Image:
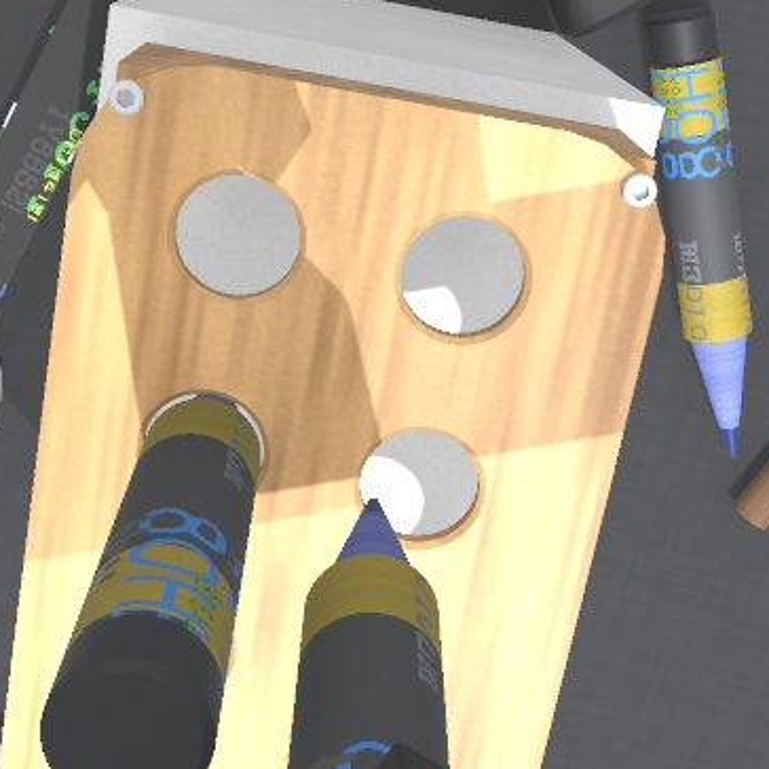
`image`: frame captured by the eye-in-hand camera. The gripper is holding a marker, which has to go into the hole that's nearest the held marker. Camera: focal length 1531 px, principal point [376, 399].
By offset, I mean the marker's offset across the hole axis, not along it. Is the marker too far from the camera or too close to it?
Too far from the camera, by 0.8 mm.
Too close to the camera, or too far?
Too far.
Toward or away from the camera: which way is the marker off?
Away from the camera
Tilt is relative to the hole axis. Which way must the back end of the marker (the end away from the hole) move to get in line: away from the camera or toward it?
Toward it
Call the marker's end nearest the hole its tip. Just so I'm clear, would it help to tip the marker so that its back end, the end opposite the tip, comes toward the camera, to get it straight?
Yes
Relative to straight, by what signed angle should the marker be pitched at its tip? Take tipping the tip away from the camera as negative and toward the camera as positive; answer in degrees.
-2.2°
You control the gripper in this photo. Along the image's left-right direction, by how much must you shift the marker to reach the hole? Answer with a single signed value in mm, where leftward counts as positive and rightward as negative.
-6.2 mm
